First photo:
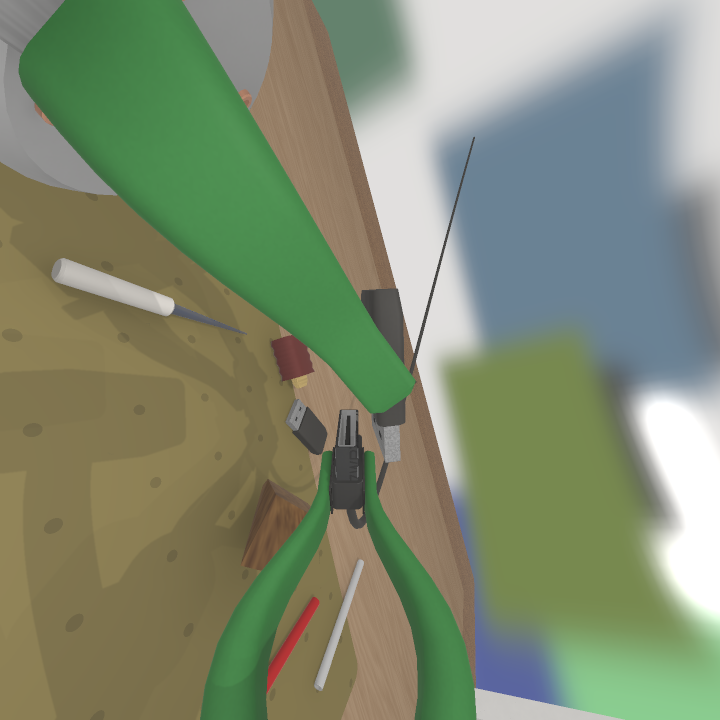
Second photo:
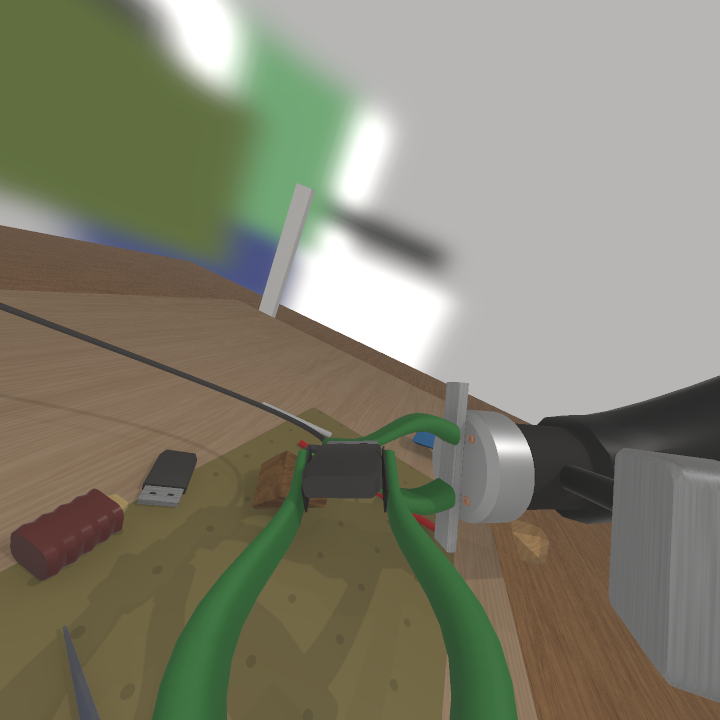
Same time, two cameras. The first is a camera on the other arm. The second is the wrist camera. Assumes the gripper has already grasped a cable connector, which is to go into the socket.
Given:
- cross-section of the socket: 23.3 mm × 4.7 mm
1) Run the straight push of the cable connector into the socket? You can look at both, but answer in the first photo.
No. Swing the cable connector's rear end 4° right and 4° to the near side, pivoting on its tip. Turn it 7° clockwise, as seen from its rear end. Shift the cable connector 12.5 mm left and 11.0 mm to the far side. Then guide it straight in.
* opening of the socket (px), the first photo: (347, 426)
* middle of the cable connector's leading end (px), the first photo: (384, 441)
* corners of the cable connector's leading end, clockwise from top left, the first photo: (372, 426), (384, 424), (400, 461), (385, 463)
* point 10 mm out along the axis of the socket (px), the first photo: (347, 401)
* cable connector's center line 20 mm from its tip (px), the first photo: (381, 382)
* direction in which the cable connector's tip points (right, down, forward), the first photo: [0.07, 0.96, 0.27]
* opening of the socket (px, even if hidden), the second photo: (326, 468)
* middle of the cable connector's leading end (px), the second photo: (353, 445)
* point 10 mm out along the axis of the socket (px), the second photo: (324, 475)
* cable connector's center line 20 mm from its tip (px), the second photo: (348, 458)
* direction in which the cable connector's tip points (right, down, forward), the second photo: [0.07, -0.01, 1.00]
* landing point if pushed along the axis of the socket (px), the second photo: (353, 444)
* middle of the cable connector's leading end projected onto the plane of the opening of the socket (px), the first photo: (384, 444)
